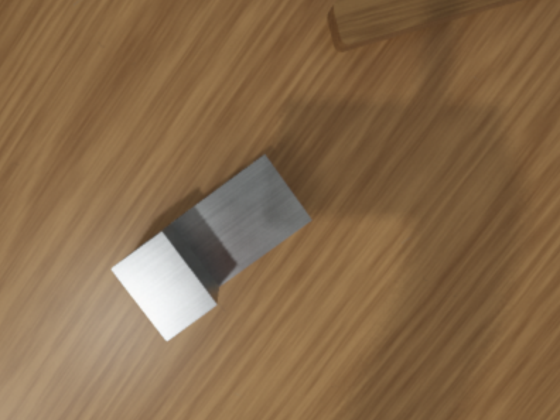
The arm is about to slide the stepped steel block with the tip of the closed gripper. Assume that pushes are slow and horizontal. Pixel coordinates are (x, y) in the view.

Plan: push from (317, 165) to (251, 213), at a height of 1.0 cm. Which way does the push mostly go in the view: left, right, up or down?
left

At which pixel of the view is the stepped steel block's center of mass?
(198, 253)

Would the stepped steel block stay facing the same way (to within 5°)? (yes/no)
yes
